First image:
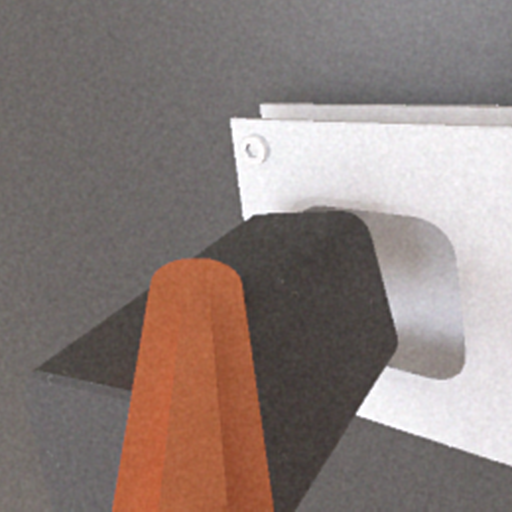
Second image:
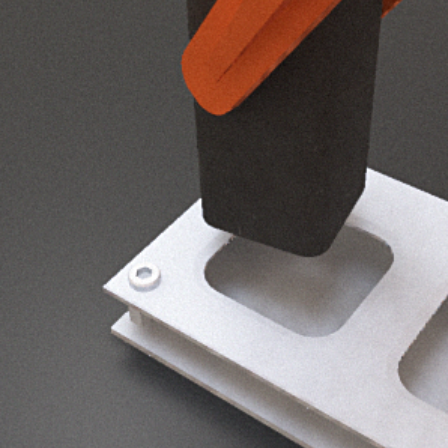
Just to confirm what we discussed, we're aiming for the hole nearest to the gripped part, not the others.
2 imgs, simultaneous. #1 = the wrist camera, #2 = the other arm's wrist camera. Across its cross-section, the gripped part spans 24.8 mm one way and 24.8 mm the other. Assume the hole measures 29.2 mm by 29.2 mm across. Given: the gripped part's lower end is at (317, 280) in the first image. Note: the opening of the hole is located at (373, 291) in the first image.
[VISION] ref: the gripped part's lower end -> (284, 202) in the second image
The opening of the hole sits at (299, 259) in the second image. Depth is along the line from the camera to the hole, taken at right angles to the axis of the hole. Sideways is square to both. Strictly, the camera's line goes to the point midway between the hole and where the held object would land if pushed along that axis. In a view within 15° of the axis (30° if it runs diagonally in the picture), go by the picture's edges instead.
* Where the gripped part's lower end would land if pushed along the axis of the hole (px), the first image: (335, 260)
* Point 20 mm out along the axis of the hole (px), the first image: (326, 355)
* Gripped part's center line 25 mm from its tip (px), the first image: (238, 361)
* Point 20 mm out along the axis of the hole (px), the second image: (303, 178)
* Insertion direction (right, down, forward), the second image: [0.02, 0.70, 0.71]
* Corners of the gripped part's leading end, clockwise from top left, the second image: (255, 150), (366, 182), (318, 262), (199, 222)

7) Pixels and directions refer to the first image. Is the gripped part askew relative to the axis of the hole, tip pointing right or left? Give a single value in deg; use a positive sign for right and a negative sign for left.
1

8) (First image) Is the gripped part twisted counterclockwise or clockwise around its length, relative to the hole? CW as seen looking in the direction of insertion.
Counterclockwise
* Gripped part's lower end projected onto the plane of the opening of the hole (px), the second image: (283, 231)

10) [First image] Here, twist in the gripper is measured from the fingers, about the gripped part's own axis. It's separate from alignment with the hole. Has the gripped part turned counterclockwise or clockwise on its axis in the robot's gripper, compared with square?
Counterclockwise
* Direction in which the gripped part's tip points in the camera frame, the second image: [0.03, 0.71, 0.70]

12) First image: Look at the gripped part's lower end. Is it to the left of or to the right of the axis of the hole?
Left

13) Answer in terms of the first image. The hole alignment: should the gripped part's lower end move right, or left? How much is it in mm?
8.0 mm right

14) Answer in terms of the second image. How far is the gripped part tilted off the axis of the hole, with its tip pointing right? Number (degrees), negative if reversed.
1

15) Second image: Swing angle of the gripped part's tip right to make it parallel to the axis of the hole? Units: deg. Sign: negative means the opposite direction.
-1

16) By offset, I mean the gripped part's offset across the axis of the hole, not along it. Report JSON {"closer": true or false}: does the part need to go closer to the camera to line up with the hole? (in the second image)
{"closer": true}
